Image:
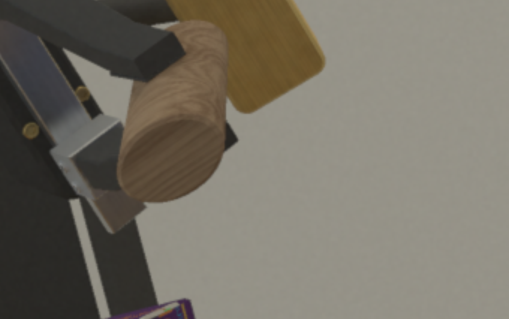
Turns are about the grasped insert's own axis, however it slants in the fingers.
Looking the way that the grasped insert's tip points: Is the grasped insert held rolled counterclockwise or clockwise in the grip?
clockwise

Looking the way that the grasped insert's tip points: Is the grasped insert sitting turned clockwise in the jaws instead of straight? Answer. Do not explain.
yes
